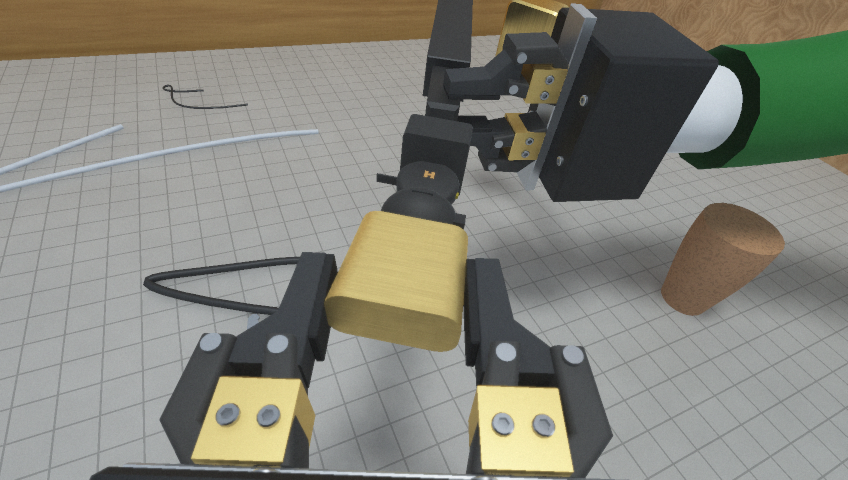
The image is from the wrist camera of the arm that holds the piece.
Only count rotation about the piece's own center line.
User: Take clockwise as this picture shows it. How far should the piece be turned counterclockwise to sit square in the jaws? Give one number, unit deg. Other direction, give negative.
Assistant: 5
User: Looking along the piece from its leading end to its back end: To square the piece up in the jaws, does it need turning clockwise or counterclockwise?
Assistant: Clockwise
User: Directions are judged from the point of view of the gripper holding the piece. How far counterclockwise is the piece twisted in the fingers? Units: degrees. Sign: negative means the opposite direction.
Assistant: -5
